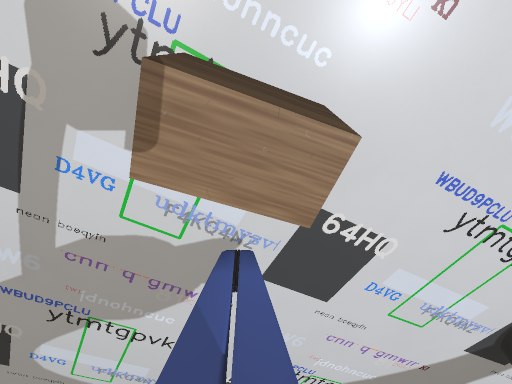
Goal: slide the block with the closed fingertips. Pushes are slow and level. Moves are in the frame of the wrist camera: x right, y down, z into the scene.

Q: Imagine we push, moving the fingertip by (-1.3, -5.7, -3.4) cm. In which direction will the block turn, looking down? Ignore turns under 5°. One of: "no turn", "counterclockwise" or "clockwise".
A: clockwise

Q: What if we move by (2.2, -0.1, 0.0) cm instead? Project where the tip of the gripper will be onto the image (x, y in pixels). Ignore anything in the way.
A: (279, 250)

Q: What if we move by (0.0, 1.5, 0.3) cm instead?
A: (238, 278)

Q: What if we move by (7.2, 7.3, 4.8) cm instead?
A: (341, 336)
